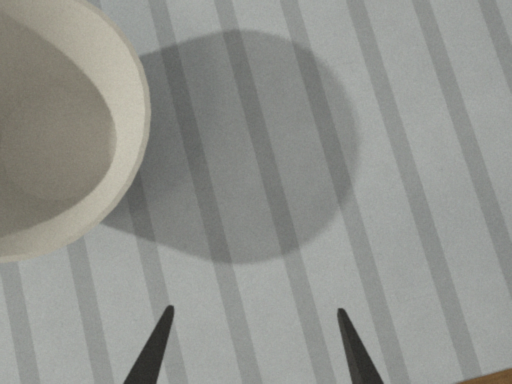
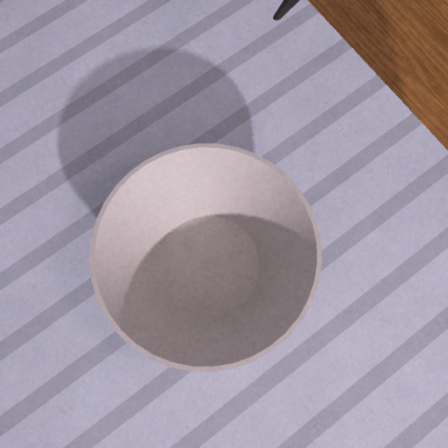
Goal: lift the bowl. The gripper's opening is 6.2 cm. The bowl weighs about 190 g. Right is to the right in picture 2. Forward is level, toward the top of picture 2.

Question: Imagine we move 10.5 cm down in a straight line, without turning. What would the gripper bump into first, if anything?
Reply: Nothing
